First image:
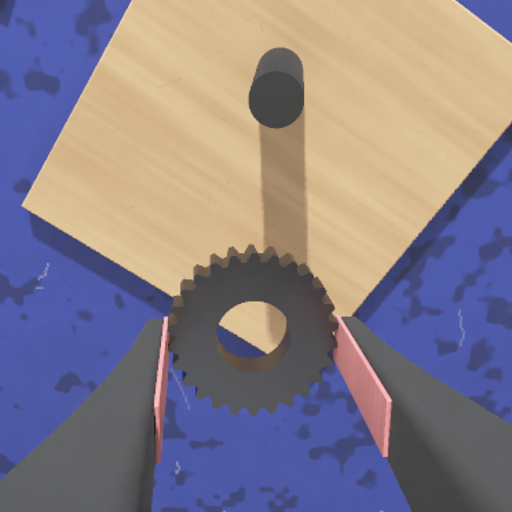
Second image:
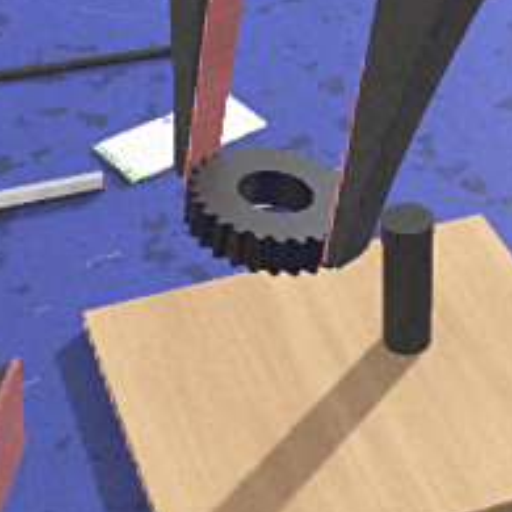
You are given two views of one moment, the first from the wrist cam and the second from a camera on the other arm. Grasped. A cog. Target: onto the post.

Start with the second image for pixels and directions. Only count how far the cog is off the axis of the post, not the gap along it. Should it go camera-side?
No.

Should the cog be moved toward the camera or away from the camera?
away from the camera

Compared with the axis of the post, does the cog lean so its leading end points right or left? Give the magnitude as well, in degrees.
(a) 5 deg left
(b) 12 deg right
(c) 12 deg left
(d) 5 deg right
c

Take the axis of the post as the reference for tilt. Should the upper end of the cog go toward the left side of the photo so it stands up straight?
Yes

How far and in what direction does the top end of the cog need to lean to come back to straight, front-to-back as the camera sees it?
3° toward the camera

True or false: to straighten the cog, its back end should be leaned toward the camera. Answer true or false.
true
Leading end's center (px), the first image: (250, 324)
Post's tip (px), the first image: (276, 100)
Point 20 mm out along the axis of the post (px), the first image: (273, 123)
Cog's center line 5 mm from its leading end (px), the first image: (252, 333)
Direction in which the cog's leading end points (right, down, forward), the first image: [-0.08, -0.29, 0.95]
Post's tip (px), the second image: (407, 218)
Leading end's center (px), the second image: (270, 225)
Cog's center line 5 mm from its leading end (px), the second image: (274, 203)
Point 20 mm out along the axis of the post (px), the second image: (407, 137)
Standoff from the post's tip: 21 mm
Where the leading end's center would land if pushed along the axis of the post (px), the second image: (276, 310)
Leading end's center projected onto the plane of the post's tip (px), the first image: (256, 280)
